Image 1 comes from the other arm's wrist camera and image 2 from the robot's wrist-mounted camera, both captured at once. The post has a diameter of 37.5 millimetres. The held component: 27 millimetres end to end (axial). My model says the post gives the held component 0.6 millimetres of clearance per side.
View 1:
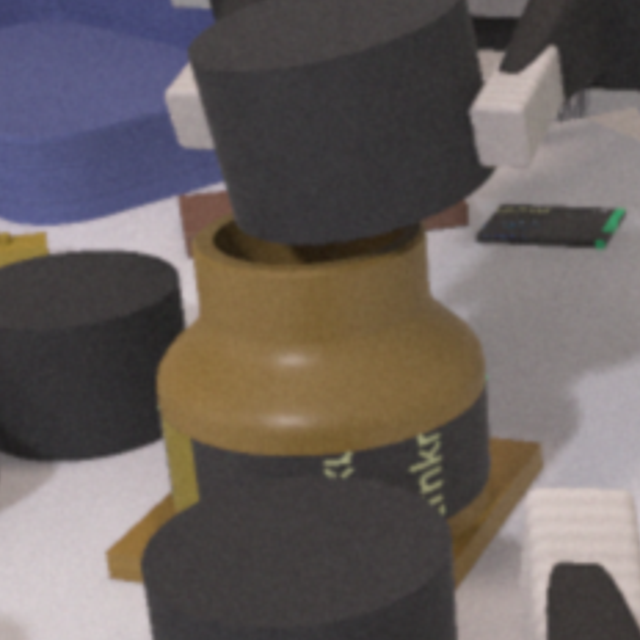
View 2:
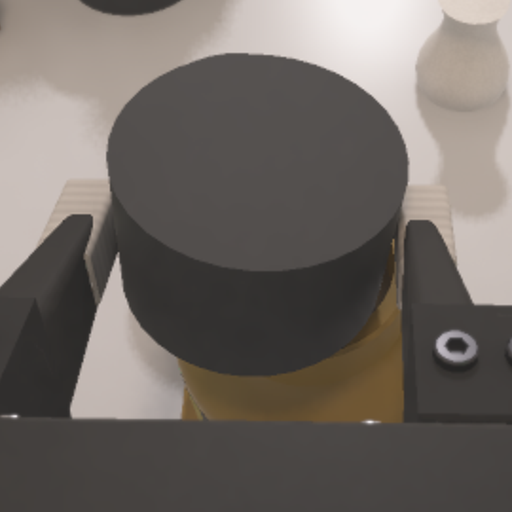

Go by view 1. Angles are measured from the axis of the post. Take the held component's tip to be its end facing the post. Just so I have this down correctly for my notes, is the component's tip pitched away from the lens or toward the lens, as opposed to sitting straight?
Away
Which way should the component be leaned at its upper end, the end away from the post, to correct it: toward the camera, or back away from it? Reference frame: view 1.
Back away from it
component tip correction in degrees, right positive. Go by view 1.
-9.1
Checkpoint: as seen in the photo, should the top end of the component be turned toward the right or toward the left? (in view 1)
right
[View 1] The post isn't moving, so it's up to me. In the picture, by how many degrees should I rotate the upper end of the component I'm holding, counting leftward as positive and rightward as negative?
-9.1°
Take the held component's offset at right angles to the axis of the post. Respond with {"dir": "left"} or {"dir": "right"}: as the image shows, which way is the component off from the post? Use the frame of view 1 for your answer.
{"dir": "right"}
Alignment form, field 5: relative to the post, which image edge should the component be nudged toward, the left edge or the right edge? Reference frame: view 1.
Left edge
